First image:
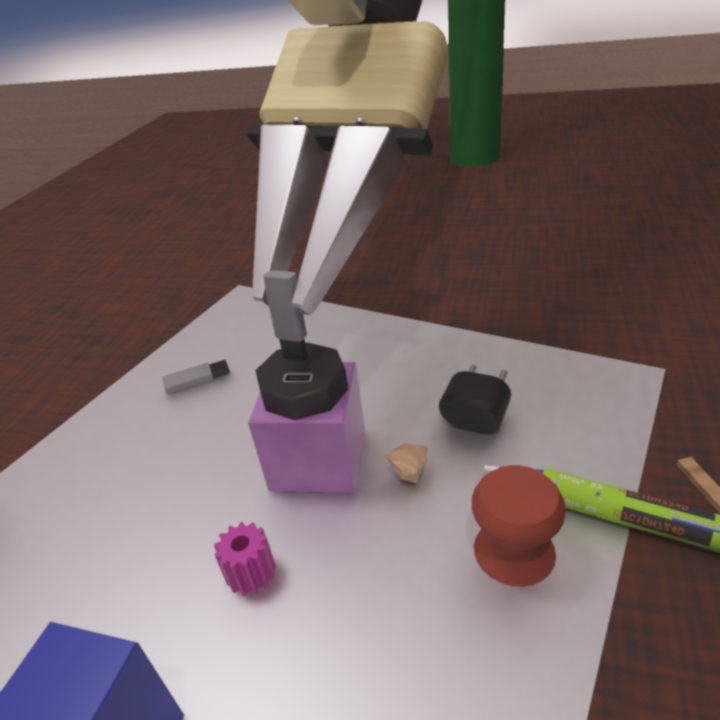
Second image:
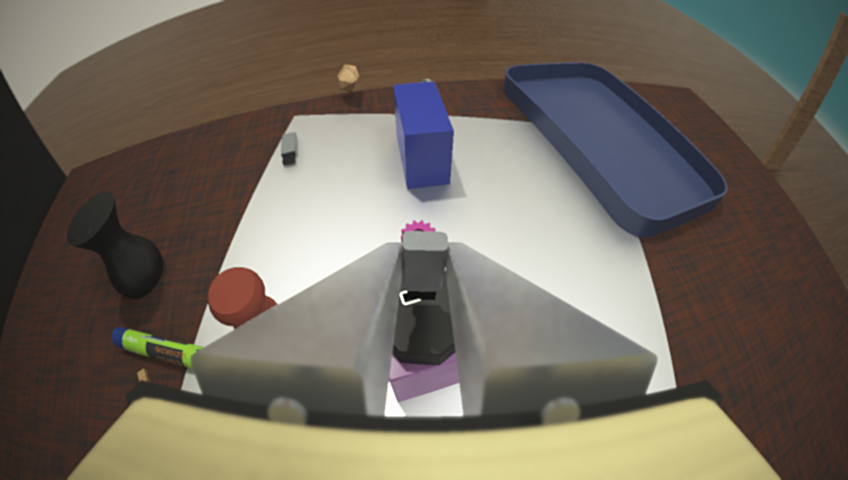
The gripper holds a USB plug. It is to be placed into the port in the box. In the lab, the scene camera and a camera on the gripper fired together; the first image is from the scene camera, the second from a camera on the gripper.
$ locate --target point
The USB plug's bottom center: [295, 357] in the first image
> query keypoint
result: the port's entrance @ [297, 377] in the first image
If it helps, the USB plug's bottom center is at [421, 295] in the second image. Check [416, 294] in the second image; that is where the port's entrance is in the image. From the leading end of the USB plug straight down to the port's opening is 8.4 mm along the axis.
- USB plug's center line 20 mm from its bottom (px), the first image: [288, 321]
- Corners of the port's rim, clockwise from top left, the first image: [286, 374], [311, 374], [309, 380], [284, 381]
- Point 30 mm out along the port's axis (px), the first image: [286, 326]
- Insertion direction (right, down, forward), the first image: [0.11, 0.80, 0.59]
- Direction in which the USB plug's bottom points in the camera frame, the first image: [0.11, 0.85, 0.52]
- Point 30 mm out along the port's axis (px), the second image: [414, 258]
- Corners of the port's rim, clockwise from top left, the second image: [401, 293], [427, 286], [431, 295], [404, 303]
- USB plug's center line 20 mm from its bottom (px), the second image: [422, 274]
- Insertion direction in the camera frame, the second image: [0.00, 0.60, 0.80]
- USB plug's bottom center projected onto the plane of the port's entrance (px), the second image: [421, 303]
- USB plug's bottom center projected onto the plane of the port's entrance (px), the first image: [298, 371]
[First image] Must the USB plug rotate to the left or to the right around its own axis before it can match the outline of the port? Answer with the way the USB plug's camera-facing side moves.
Right
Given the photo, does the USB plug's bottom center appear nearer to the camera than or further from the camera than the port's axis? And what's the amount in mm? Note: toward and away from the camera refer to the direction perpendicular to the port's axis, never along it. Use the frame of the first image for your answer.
5.0 mm further
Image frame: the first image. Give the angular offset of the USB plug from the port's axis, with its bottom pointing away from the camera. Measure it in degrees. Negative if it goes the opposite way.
-4.9
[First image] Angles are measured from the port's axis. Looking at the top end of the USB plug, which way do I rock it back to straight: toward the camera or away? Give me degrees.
Toward the camera, 4.9°
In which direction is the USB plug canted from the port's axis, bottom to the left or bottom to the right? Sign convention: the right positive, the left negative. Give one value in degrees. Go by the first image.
-1.0
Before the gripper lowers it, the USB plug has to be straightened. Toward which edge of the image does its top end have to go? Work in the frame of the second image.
Left
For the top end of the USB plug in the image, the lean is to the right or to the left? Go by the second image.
right
